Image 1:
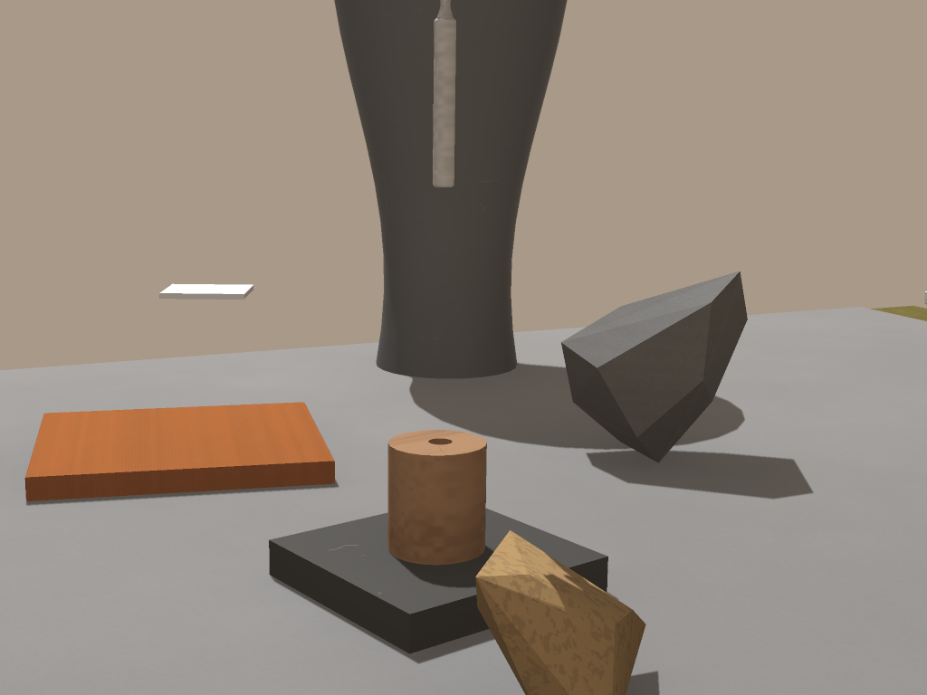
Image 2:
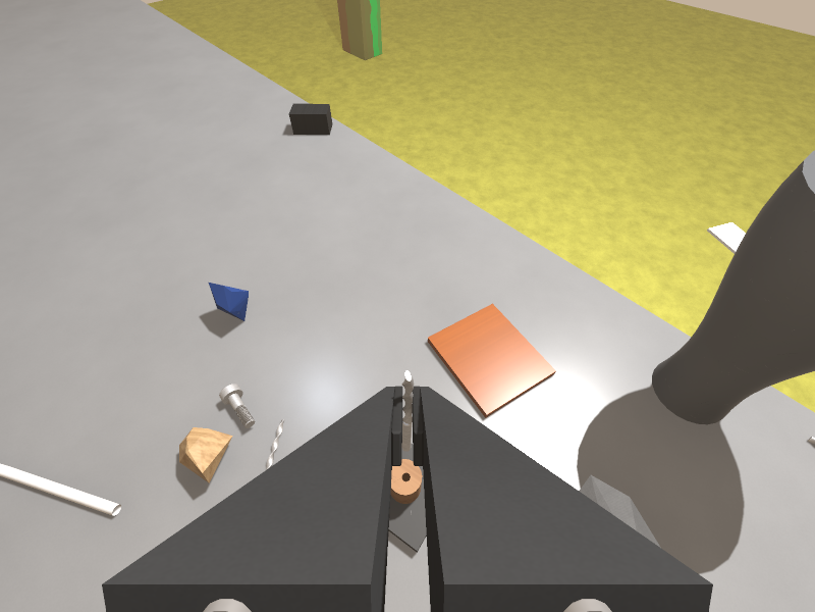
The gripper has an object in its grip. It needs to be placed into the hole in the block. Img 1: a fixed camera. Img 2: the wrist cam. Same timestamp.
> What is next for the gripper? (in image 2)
It's lined up and straight, so guide it straight in.
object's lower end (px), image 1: [443, 186]
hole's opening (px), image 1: [440, 441]
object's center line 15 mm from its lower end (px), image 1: [444, 88]
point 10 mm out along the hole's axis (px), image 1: [440, 380]
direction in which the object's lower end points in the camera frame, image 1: [-0.02, 0.98, 0.18]
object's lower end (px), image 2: [406, 447]
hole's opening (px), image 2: [406, 477]
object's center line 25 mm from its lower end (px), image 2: [407, 421]
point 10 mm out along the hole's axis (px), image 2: [406, 470]
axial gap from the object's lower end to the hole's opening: 40.6 mm
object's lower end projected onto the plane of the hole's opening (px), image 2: [406, 477]
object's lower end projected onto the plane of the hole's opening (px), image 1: [440, 441]
